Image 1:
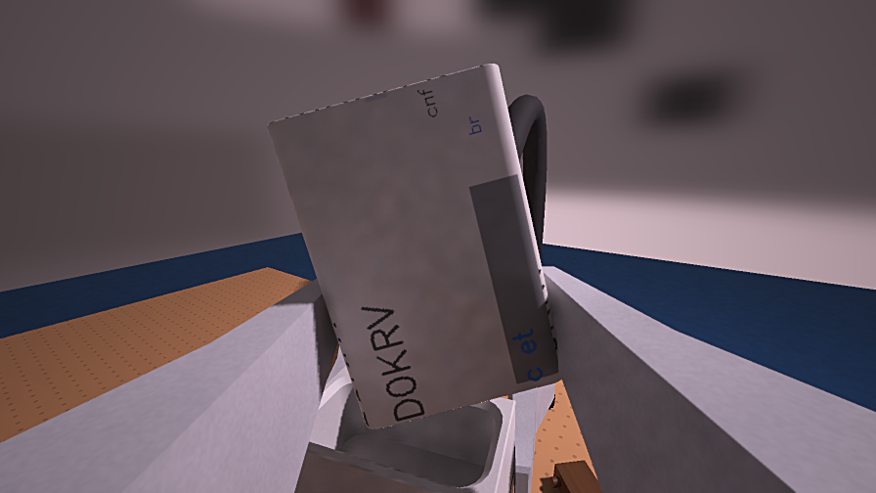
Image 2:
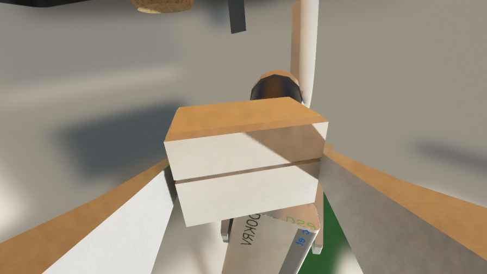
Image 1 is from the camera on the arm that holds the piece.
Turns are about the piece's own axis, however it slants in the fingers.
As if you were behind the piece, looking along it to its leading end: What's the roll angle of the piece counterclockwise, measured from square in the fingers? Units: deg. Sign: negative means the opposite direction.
2

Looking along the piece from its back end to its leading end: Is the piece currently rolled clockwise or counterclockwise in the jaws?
counterclockwise

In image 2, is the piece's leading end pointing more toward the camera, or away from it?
toward

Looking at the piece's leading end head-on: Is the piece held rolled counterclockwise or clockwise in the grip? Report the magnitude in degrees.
2 degrees clockwise

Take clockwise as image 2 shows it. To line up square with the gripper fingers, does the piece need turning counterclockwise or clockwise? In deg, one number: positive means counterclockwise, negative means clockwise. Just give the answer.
2
